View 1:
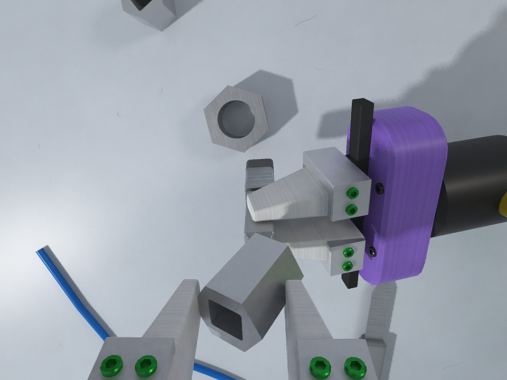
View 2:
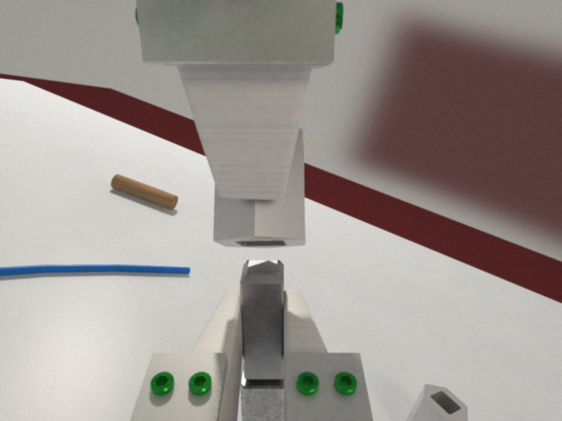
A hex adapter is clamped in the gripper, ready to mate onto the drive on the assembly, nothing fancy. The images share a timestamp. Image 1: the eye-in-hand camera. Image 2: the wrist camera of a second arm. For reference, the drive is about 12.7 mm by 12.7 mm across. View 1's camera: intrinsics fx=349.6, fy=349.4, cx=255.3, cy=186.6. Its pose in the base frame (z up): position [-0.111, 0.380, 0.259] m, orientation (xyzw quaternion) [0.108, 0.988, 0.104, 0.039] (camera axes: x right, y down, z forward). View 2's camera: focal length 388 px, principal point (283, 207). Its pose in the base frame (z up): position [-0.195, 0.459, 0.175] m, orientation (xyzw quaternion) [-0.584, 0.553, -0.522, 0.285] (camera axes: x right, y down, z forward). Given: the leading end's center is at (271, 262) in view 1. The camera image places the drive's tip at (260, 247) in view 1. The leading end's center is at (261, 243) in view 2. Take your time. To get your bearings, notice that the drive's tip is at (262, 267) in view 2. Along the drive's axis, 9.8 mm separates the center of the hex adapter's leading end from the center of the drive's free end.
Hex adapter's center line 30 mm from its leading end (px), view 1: (227, 318)
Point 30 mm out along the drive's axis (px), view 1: (259, 303)
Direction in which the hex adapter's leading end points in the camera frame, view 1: [0.52, -0.46, 0.72]
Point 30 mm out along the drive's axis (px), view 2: (260, 169)
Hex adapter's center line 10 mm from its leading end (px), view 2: (262, 208)
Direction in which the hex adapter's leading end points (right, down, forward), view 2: [0.01, 0.98, -0.20]
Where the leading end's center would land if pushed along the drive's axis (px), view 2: (262, 274)
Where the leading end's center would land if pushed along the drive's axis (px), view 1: (270, 246)
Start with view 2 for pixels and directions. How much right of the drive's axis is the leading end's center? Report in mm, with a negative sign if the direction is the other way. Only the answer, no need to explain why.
0
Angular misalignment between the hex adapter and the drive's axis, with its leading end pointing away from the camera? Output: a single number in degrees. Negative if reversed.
-31
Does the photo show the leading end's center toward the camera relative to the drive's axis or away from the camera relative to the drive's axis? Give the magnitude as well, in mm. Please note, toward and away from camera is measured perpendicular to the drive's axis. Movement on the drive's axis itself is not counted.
Toward, 5 mm
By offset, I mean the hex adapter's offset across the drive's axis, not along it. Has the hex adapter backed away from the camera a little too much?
No
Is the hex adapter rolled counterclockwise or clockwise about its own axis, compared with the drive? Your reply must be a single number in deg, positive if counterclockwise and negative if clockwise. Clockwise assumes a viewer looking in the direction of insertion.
-4
